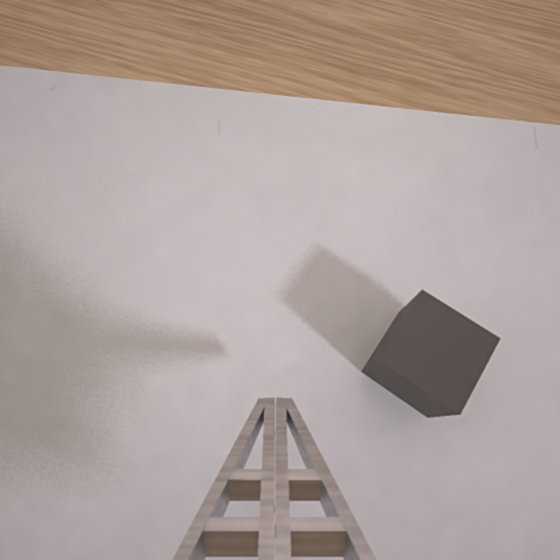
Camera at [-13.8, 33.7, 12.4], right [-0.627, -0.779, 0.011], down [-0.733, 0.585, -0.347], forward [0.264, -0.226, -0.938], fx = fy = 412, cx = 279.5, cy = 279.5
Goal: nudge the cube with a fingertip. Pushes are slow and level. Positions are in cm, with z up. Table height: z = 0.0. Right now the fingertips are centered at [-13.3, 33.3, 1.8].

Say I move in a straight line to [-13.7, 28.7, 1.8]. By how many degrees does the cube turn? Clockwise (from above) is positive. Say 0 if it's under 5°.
46

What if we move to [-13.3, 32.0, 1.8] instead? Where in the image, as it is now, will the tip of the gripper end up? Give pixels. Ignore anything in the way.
[314, 371]
